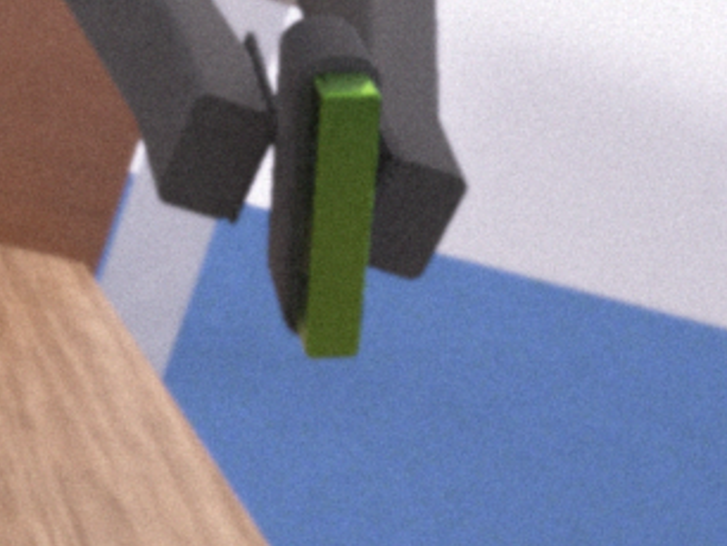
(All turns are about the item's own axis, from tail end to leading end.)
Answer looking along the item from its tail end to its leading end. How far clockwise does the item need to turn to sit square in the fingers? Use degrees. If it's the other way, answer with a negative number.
-20
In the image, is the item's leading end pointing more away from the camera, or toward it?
Toward
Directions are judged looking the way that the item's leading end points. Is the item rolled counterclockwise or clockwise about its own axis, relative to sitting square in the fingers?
Clockwise
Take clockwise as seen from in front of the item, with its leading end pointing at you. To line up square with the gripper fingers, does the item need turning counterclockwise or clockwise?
Clockwise
